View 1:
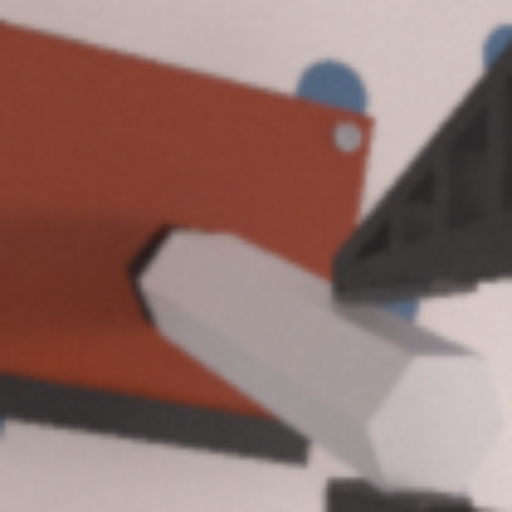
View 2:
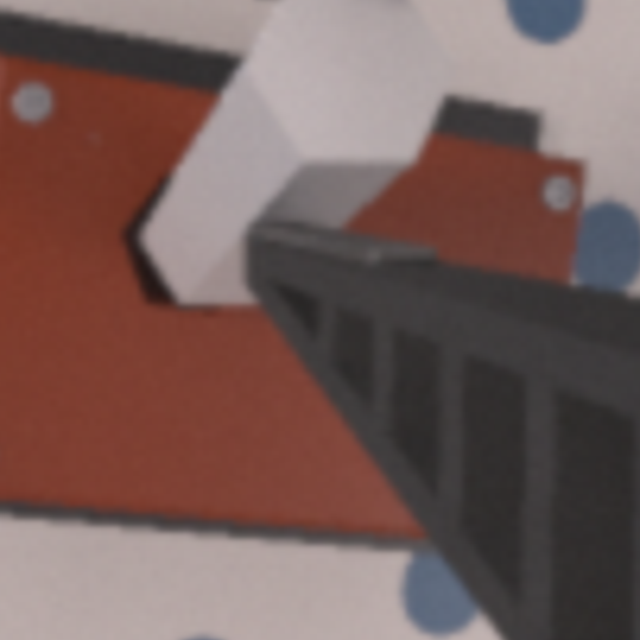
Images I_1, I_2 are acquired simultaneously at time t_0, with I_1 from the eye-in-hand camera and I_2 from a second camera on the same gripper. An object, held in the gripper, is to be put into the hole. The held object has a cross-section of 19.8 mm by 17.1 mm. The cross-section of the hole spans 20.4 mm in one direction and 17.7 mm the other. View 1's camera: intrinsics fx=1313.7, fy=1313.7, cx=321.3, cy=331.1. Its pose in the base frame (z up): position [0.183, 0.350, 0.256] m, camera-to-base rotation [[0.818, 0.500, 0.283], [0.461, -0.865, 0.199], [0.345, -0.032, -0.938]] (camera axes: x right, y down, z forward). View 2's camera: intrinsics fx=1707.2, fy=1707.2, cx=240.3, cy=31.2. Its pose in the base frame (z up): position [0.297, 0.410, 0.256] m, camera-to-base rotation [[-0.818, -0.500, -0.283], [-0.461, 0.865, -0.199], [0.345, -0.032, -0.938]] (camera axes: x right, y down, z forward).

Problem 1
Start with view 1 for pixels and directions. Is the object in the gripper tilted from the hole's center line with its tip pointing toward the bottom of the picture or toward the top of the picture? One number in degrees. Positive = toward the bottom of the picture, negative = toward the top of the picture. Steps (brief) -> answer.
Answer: Tip at [195, 284]
50 mm back along its center line: [343, 371]
If it were straight, that would be at [294, 258]
The difference has a component of 110.8 px toward the bottom of the picture
At about 7.68 px/mm, that's 110.8 / 7.68 = 14.4 mm
Its rear end leans asin(14.4 / 50) = 17° that way, so its tip points toward the top of the picture
So: -17
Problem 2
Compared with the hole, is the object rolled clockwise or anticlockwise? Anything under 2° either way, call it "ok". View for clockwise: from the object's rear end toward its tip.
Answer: anticlockwise
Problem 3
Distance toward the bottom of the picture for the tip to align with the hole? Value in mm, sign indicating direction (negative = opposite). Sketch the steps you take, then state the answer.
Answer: Tip at [195, 284], hole at [183, 278]
Gap along the axis ≈ 9.3 mm
Pushed straight in, it lands at [181, 287]
Its miss has a component of 8.8 px toward the bottom of the picture
Scale that way ≈ 5.85 px/mm
Offset = 8.8 / 5.85 = 1.5 mm
So: -1.5
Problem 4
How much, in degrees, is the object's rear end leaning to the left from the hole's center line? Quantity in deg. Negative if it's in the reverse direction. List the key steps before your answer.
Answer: Tip at [195, 284]
50 mm back along its center line: [343, 371]
If it were straight, that would be at [294, 258]
The difference has a component of 56.0 px to the right
At about 7.23 px/mm, that's 56.0 / 7.23 = 7.7 mm
Its rear end leans asin(7.7 / 50) = 9° that way, so its tip points to the left
So: -9
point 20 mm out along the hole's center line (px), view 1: [214, 269]
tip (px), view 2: [216, 237]
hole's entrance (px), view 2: [192, 243]
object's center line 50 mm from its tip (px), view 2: [298, 135]
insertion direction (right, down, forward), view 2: [-0.34, 0.03, 0.94]
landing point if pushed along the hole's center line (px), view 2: [193, 232]
